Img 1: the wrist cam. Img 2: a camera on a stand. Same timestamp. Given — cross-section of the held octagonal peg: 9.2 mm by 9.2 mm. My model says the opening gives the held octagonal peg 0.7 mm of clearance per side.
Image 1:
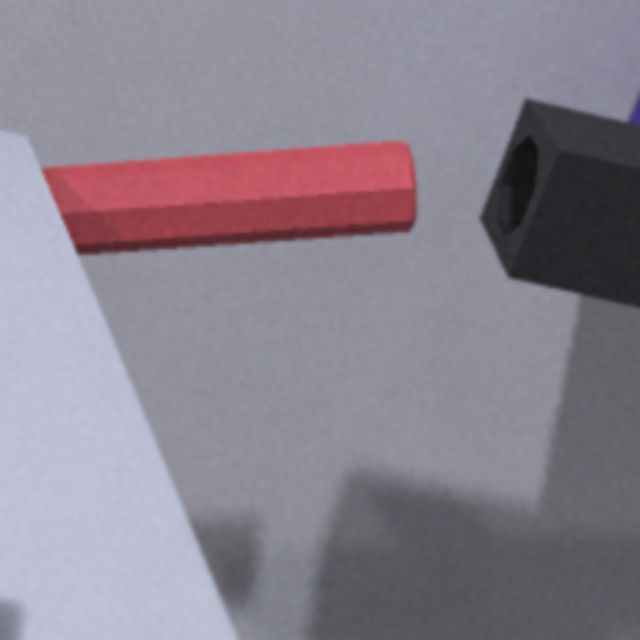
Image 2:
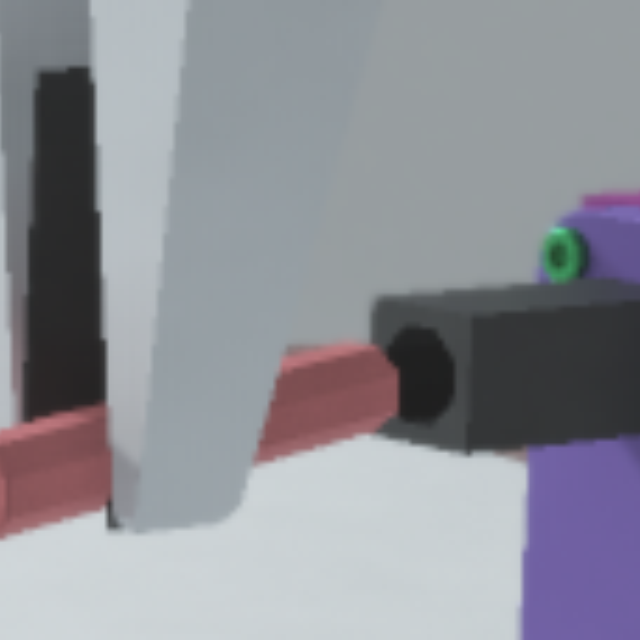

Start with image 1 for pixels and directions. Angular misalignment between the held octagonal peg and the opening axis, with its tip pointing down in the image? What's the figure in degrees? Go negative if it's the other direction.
-17
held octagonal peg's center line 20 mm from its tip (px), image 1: [225, 199]
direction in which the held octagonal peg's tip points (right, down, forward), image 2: [0.52, -0.11, 0.85]
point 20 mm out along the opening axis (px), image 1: [339, 144]

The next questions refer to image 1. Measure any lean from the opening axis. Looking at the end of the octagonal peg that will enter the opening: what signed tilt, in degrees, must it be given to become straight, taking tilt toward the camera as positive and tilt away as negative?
-7°

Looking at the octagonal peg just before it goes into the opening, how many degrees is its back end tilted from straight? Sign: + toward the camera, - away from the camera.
-7°
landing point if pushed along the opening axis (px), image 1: [508, 208]
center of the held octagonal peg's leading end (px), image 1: [411, 186]

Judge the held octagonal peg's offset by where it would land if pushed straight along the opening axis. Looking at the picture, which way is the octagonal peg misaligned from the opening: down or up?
Down
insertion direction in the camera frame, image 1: [0.97, 0.22, 0.07]
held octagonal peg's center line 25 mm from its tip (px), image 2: [247, 417]
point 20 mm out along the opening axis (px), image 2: [281, 389]
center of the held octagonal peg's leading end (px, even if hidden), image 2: [361, 386]
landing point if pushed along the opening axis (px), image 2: [436, 379]
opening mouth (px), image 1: [517, 186]
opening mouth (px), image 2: [418, 375]

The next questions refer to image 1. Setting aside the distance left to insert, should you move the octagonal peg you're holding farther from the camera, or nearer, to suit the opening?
Nearer

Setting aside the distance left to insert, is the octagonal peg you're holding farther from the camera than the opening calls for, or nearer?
Farther
